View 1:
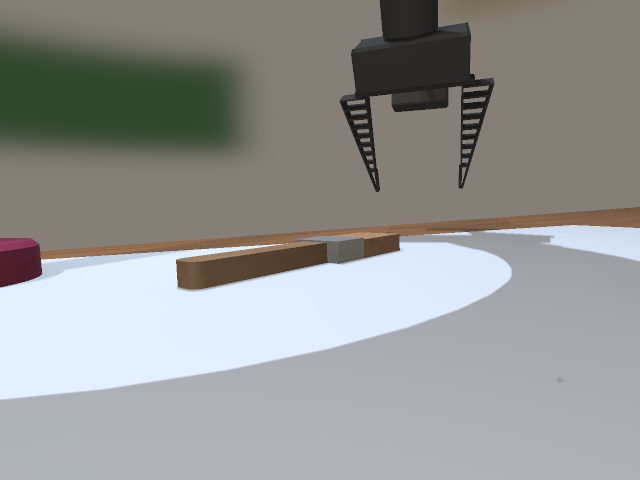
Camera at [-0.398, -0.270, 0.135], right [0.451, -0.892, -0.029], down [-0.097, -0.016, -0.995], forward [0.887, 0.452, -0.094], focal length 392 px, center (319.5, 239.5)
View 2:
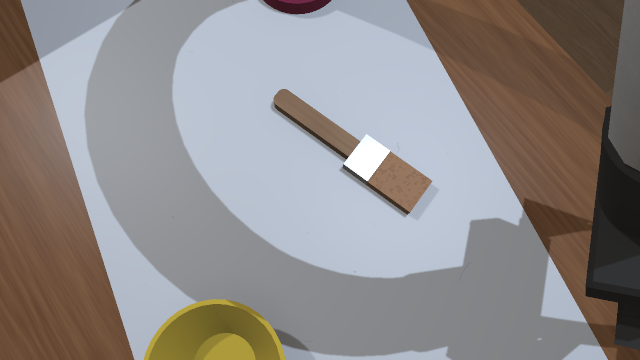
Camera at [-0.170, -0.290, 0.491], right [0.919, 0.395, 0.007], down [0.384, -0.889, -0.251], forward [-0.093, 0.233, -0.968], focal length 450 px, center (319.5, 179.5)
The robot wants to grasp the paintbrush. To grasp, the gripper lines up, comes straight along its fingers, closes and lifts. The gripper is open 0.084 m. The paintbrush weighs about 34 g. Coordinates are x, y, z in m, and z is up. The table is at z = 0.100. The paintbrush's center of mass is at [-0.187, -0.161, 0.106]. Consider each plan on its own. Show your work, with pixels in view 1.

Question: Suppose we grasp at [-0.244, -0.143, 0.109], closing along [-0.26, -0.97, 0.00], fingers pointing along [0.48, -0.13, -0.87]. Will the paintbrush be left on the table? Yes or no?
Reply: Open fingertips: [189, 253] and [291, 265]
Their height above the table: 0.009 m
Way in: clear.
The fingers overlap it by 0.005 m from their tips.
Width at the pads: 0.017 m
Once gripped, the pads press on it head-on.
Weight: about 34 g
Center of mass: [317, 251]
The pads can hold that.
Answer: No

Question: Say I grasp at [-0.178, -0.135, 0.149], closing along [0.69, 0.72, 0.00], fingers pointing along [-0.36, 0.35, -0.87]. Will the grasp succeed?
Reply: Open fingertips: [272, 186] and [305, 178]
Their height above the table: 0.049 m
Way in: clear.
Between the pads: nothing. They close 0.041 m short of it.
Answer: No.

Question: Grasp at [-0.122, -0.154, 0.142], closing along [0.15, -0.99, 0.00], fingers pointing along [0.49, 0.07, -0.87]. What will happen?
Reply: Open fingertips: [295, 195] and [402, 191]
Their height above the table: 0.042 m
Way in: clear.
Between the pads: nothing. They close 0.055 m to the side of it.
Answer: The fingers miss it, and close on air.

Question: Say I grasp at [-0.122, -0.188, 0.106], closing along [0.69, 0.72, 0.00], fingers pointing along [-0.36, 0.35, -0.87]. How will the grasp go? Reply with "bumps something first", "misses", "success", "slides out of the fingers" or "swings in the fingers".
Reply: Open fingertips: [366, 237] and [425, 246]
Their height above the table: 0.006 m
Way in: clear.
The fingers overlap it by 0.006 m from their tips.
They meet a corner or a slope.
That's too steep for friction to hold.
Answer: slides out of the fingers

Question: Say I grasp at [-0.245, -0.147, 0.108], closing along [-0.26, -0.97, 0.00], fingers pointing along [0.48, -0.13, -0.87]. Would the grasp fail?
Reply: Open fingertips: [193, 255] and [299, 268]
Their height above the table: 0.008 m
Way in: clear.
The fingers overlap it by 0.006 m from their tips.
Width at the pads: 0.017 m
Once gripped, the pads press on it head-on.
Weight: about 34 g
Center of mass: [317, 251]
The pads can hold that.
Answer: No.
